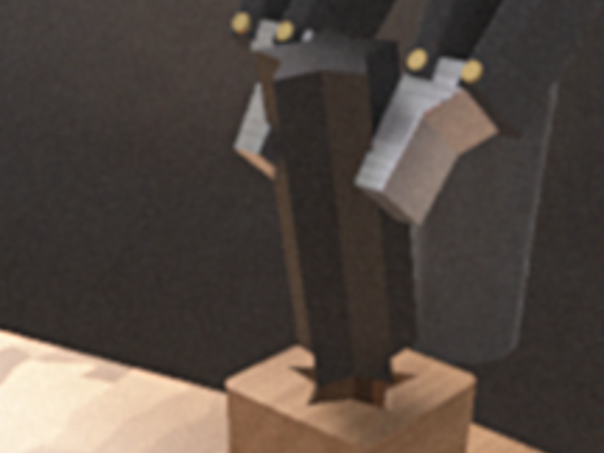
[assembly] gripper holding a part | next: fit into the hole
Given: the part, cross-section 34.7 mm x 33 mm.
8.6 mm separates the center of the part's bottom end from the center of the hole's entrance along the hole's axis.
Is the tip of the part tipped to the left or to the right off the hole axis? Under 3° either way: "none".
right
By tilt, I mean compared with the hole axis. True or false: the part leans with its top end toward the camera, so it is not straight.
True
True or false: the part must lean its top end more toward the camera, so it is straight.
False
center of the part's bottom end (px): (358, 355)
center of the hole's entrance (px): (352, 381)
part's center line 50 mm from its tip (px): (340, 195)
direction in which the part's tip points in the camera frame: [0.07, 0.75, 0.65]
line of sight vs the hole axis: 62°
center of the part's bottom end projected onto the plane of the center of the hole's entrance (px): (356, 382)
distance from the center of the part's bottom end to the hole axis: 1.3 mm
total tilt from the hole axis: 11°
